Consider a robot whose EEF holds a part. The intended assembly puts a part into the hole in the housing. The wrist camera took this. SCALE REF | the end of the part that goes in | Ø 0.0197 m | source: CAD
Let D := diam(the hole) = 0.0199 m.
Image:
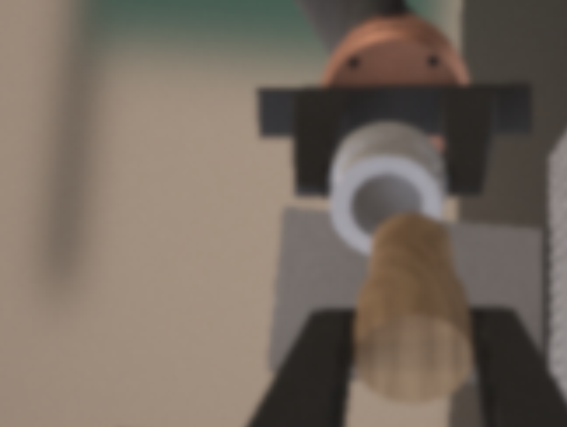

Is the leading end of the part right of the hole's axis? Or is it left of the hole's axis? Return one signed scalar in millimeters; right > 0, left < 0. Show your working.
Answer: Tip at [411, 243], hole at [387, 207]
Gap along the axis ≈ 22.4 mm
Pushed straight in, it lands at [410, 205]
Its miss has a component of 23.7 px right
Scale that way ≈ 3.72 px/mm
Offset = 23.7 / 3.72 = 6.4 mm
Answer: 6.4

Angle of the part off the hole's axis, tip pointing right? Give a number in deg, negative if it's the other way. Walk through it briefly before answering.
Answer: Tip at [411, 243]
30 mm back along its center line: [413, 317]
If it were straight, that would be at [412, 308]
The difference has a component of 1.1 px right
At about 4.74 px/mm, that's 1.1 / 4.74 = 0.2 mm
Its back end leans asin(0.2 / 30) = 0° that way
Answer: 0

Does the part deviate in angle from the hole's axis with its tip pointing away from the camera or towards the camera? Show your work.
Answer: Tip at [411, 243]
30 mm back along its center line: [413, 317]
If it were straight, that would be at [412, 308]
The difference has a component of 9.5 px away from the camera
At about 4.01 px/mm, that's 9.5 / 4.01 = 2.4 mm
Its back end leans asin(2.4 / 30) = 5° that way, so its tip points towards the camera
Answer: Towards

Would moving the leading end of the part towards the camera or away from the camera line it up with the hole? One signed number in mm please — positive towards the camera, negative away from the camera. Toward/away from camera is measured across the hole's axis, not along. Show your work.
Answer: Tip at [411, 243], hole at [387, 207]
Gap along the axis ≈ 22.4 mm
Pushed straight in, it lands at [410, 205]
Its miss has a component of 2.6 px towards the camera
Scale that way ≈ 3.38 px/mm
Offset = 2.6 / 3.38 = 0.8 mm
Answer: -0.8
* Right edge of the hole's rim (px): [424, 208]
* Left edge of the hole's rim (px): [350, 207]
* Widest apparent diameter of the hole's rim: 74 px
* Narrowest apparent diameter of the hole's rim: 67 px
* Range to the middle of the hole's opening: 21.5 cm
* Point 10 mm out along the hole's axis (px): [386, 224]
